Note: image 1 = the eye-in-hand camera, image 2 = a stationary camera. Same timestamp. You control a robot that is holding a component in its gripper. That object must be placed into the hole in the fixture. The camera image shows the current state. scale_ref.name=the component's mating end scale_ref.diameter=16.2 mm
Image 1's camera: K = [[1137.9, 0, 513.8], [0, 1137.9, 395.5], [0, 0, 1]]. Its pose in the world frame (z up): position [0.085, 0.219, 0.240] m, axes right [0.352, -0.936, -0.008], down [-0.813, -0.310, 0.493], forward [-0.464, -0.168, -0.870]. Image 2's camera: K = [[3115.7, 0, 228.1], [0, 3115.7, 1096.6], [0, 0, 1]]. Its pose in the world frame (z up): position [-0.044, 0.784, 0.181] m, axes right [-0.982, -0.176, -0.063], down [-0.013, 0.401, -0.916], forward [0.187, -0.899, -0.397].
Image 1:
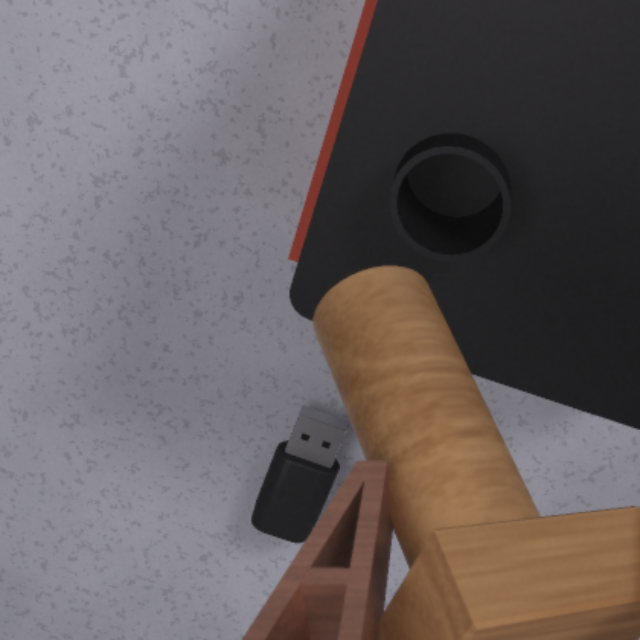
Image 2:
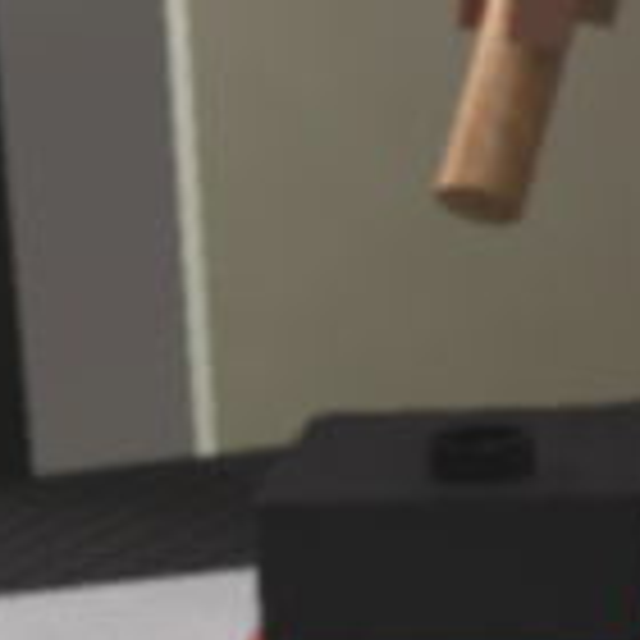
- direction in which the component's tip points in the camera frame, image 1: [-0.38, -0.76, 0.53]
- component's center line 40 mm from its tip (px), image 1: (484, 562)
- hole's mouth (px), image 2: (479, 434)

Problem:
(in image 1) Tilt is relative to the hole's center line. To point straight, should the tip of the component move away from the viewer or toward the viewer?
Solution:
away

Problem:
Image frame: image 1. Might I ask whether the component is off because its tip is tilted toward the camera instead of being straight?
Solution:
Yes
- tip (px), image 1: (372, 310)
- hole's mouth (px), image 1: (449, 205)
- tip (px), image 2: (478, 205)
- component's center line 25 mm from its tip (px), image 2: (515, 74)
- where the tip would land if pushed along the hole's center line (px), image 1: (402, 200)
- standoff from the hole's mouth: 42 mm
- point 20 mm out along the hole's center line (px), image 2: (475, 325)
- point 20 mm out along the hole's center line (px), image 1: (442, 251)

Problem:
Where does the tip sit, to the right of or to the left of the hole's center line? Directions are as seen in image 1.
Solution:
left

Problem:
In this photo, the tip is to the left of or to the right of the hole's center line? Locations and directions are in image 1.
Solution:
left
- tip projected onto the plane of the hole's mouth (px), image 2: (485, 443)
